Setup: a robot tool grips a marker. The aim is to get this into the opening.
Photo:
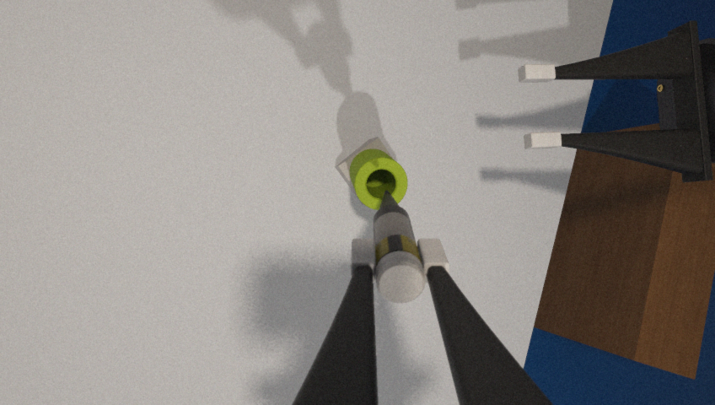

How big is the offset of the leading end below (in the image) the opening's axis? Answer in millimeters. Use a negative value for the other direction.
0.0
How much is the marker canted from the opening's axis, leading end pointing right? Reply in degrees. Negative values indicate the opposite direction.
6
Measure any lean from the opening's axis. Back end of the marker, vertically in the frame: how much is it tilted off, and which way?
8°, down
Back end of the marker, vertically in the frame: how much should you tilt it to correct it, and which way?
8°, up
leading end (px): (386, 191)
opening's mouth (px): (381, 184)
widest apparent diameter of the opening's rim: 30 px
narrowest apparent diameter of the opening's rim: 29 px
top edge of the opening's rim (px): (381, 169)
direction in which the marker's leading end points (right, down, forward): [0.00, -0.37, 0.93]
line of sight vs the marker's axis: 21 deg
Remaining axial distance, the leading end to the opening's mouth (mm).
Hard to tell when looking along the axis: probably 13 to 39 mm. A side view would settle it.
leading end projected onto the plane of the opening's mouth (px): (381, 184)
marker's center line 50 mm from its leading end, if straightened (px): (404, 216)
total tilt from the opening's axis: 10 deg
